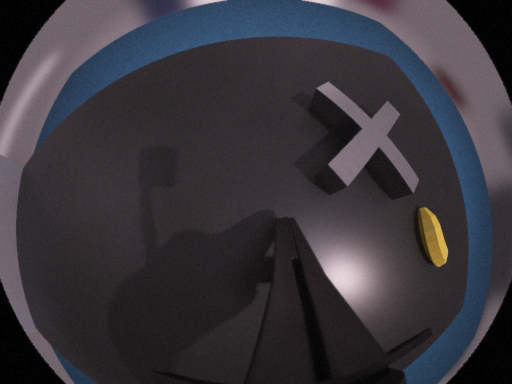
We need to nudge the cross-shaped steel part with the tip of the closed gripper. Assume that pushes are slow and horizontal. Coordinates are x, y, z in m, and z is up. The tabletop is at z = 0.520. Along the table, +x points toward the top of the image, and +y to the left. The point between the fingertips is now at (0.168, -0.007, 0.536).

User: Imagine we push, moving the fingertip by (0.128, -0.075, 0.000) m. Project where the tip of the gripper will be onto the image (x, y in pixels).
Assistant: (340, 106)

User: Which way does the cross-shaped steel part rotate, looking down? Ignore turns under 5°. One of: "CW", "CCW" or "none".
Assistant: CW
